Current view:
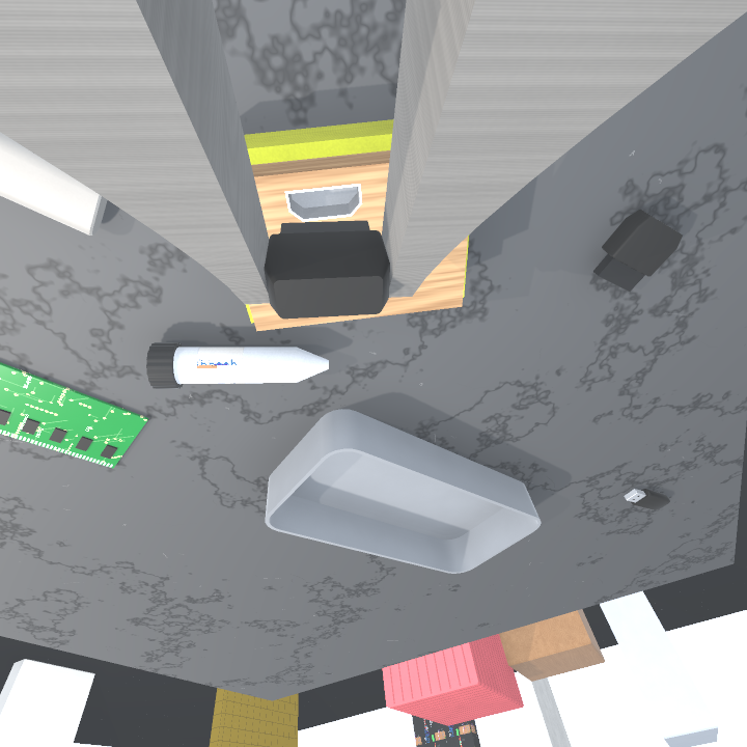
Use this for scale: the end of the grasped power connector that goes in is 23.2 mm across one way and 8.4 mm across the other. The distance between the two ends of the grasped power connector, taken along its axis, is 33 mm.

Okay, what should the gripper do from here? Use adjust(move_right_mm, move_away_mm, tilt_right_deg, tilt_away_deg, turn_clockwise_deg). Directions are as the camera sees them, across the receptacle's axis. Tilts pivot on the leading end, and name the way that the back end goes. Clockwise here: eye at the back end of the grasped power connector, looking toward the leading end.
adjust(0.4, 3.7, 0, 0, -5)
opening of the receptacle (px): (325, 203)
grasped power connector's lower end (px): (325, 236)
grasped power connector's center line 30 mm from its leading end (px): (329, 291)
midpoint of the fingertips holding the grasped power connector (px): (328, 274)
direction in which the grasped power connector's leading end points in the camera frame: [-0.11, -0.65, 0.75]
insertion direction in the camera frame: [-0.11, -0.65, 0.75]
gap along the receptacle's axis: 36 mm
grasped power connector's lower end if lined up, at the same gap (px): (328, 248)
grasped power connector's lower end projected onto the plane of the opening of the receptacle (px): (323, 192)
